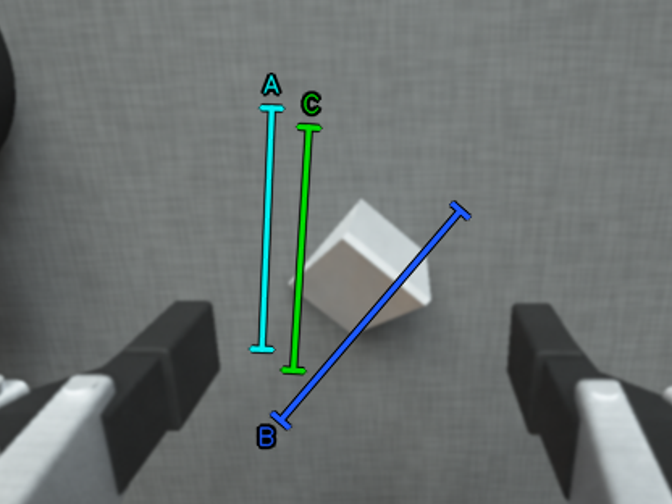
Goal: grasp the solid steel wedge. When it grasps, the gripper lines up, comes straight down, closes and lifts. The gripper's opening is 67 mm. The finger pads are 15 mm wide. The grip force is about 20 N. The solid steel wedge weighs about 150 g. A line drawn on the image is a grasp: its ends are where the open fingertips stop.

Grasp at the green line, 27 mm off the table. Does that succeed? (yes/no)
no
